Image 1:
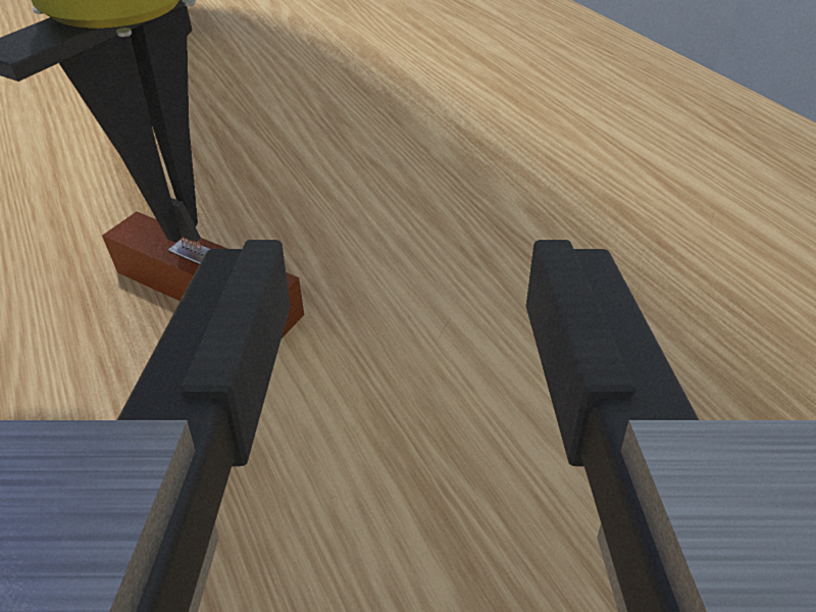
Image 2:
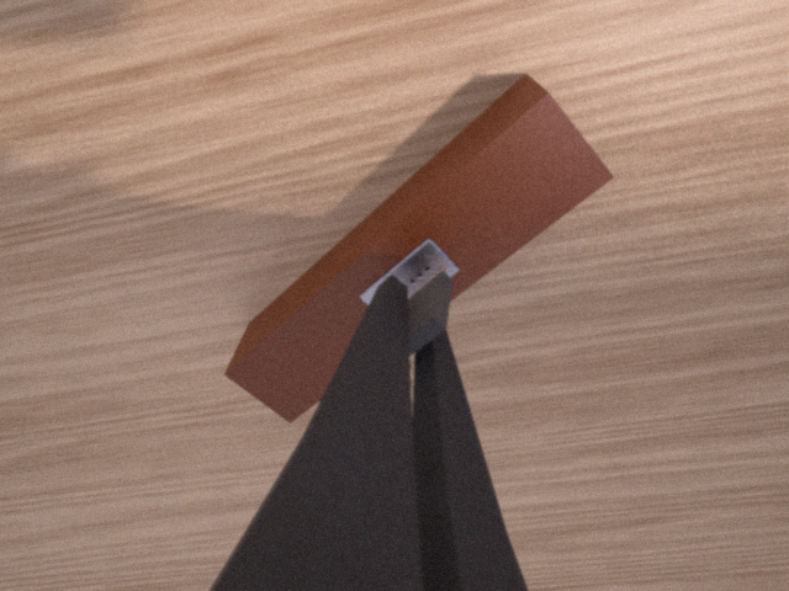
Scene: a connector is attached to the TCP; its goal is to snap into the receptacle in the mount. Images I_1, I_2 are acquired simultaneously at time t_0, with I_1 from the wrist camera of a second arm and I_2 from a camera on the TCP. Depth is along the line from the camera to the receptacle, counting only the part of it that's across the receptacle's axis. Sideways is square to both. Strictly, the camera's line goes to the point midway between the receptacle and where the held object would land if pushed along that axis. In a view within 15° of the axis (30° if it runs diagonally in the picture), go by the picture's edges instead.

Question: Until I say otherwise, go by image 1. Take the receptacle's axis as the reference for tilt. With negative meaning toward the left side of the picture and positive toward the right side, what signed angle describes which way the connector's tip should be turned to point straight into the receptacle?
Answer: -8.5°
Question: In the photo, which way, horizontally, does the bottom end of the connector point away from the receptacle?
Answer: Right
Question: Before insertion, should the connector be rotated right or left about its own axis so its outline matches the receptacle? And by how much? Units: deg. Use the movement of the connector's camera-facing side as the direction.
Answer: 1.1° left
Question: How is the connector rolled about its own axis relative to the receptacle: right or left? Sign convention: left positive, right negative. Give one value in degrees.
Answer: -1.1
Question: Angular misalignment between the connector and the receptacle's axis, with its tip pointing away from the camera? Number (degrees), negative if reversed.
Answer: 5.9
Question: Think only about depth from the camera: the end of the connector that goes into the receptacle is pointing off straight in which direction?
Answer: Away from the camera
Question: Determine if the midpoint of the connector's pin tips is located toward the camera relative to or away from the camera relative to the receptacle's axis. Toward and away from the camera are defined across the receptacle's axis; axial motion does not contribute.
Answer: Away
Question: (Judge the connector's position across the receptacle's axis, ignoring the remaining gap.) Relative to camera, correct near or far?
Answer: Near
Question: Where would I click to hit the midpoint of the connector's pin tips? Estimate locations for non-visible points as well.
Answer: (192, 245)
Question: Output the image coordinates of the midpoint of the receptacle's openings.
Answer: (192, 250)
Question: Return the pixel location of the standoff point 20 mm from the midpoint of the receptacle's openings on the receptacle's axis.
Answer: (183, 219)
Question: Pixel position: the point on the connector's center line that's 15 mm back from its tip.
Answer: (181, 225)
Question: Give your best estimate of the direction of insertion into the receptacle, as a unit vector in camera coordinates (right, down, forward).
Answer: [-0.01, 0.71, 0.71]
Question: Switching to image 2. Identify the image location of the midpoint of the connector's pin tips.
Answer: (425, 285)
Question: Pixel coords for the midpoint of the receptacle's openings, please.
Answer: (408, 284)
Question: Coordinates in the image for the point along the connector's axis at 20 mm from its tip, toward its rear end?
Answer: (416, 318)
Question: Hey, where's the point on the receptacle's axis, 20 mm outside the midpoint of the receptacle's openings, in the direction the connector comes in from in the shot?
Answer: (407, 328)
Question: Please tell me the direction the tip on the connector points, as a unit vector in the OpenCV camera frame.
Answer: [0.15, -0.37, 0.92]
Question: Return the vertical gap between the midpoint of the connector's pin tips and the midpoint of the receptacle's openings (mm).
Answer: 0.3
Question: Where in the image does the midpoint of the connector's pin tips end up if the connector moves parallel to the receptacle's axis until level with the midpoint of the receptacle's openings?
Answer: (425, 284)
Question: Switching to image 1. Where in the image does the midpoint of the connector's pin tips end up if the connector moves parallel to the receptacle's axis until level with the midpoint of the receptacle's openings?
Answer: (192, 245)
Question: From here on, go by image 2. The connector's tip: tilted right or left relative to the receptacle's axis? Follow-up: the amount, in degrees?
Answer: 6.4° right
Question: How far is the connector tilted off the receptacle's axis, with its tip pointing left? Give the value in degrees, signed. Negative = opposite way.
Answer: -6.4
